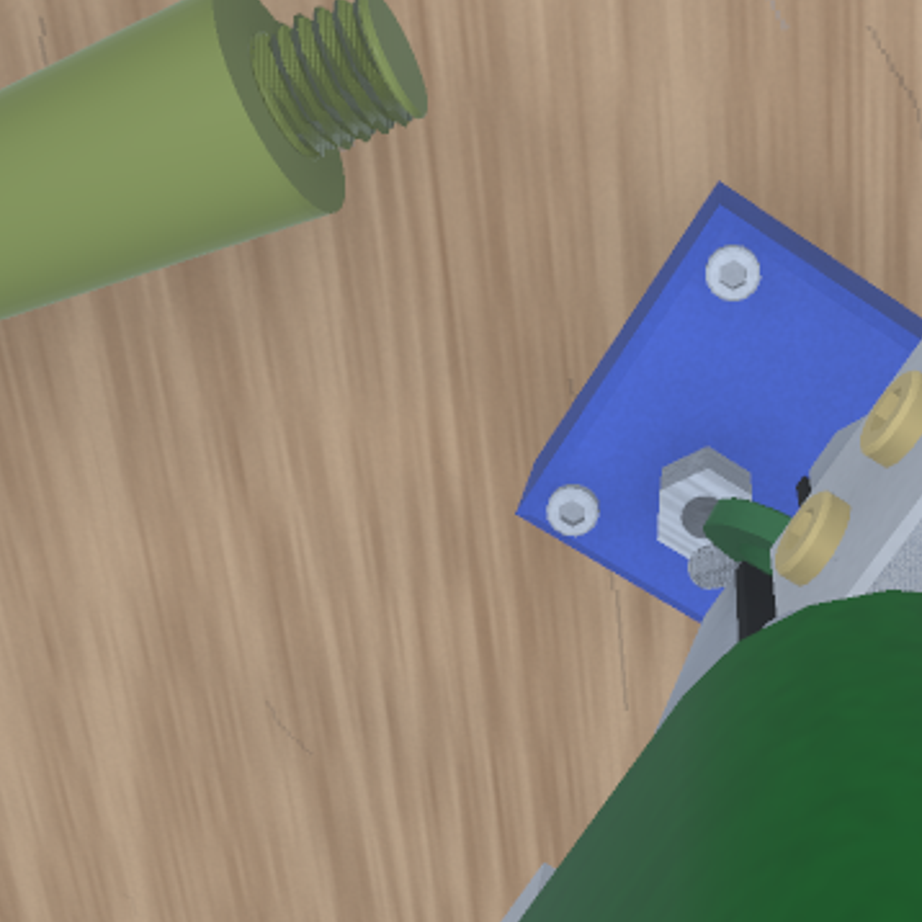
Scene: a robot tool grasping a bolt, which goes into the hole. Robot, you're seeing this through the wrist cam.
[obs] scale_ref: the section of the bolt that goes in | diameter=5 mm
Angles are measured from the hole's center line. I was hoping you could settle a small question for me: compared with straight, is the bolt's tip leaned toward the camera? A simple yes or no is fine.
No
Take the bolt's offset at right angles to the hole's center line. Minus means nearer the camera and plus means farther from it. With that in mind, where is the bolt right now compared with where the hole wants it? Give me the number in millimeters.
+2.2 mm
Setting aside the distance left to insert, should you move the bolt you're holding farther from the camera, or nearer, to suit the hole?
Nearer
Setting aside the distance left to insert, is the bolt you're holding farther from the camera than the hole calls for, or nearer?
Farther
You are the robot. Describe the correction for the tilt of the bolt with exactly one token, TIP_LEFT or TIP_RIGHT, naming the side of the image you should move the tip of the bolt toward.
TIP_RIGHT
